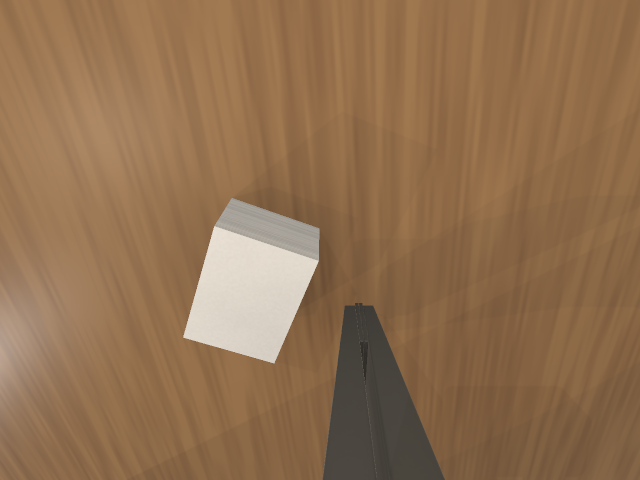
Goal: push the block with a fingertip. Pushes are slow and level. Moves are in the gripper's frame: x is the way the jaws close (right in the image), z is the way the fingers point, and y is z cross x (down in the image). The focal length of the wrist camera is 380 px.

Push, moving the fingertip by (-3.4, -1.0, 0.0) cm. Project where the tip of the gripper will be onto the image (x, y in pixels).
(240, 299)

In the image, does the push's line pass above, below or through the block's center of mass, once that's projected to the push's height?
Below it

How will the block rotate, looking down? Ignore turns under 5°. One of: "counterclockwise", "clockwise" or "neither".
clockwise
